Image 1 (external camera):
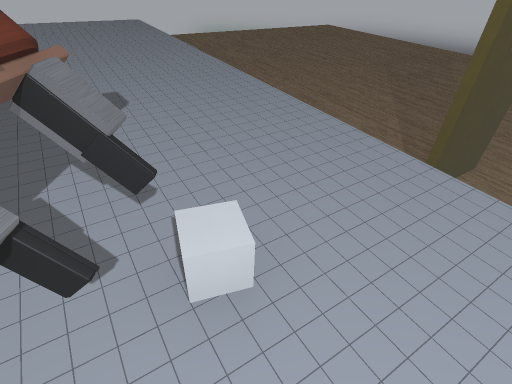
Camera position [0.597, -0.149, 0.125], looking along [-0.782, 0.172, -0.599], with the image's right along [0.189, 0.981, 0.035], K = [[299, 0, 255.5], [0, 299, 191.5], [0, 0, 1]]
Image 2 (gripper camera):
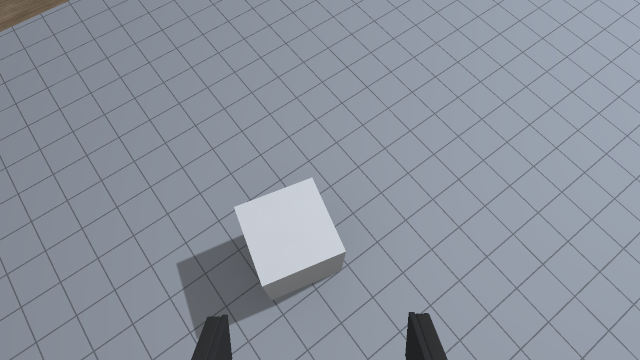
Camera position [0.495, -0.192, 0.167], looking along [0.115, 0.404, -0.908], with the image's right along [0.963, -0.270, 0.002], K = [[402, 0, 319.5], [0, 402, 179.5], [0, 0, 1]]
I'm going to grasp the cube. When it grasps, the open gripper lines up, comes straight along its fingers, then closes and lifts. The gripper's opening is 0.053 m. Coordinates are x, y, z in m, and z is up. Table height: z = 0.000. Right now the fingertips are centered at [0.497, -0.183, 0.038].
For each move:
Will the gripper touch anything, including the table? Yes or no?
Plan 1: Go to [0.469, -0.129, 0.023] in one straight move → Yes
